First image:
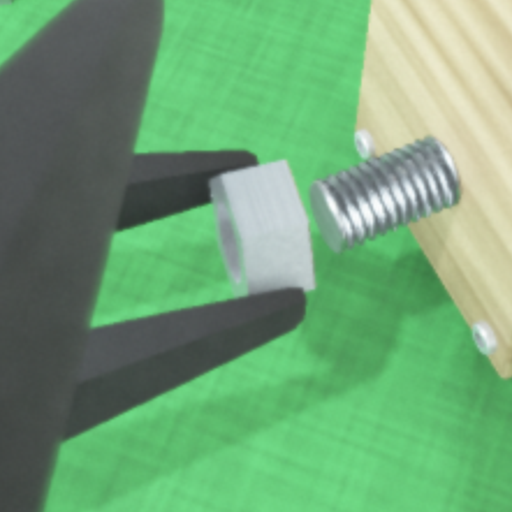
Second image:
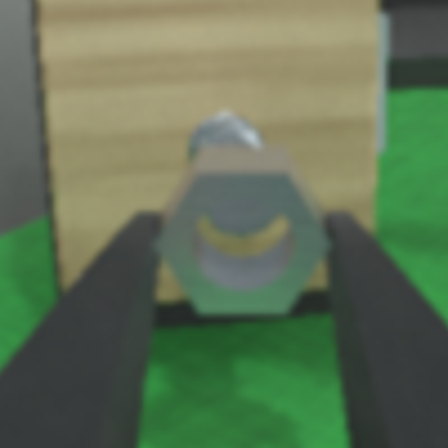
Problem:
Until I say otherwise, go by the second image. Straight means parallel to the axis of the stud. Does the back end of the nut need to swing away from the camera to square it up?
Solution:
Yes
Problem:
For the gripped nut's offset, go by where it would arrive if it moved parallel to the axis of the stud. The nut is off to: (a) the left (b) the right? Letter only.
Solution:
a
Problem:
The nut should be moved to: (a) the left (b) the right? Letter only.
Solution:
b
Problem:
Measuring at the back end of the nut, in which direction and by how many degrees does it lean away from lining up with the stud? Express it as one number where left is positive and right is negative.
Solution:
+8°
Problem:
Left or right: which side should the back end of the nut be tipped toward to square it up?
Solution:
Right
